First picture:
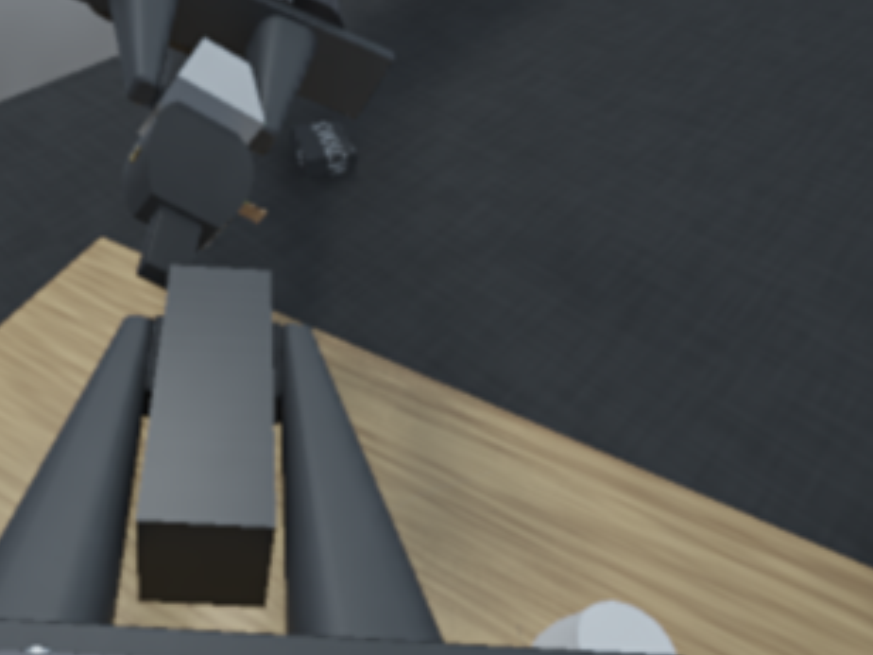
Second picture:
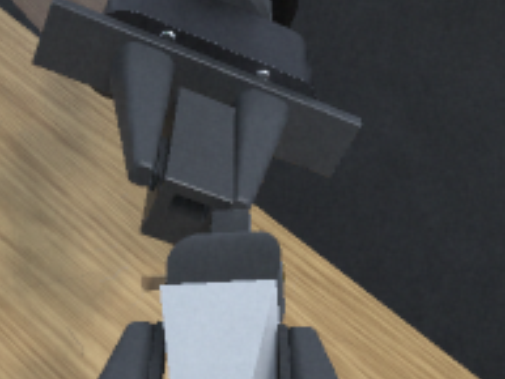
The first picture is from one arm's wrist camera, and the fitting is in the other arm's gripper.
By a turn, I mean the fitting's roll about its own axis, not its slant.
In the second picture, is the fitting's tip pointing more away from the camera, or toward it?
away
